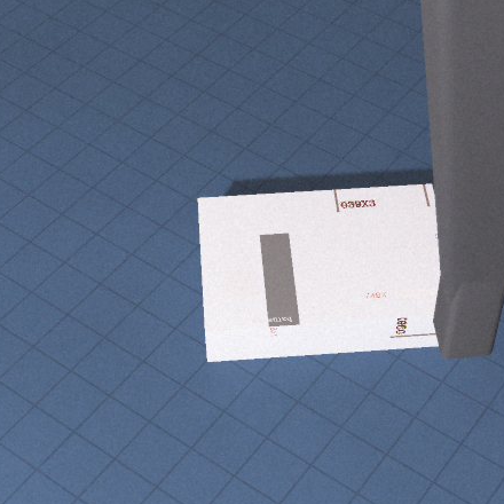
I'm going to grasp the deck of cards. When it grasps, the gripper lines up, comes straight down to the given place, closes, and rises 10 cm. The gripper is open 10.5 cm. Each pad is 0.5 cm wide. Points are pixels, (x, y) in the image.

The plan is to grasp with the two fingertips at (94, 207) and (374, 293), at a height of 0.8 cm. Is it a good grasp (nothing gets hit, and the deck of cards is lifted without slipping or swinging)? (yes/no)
no
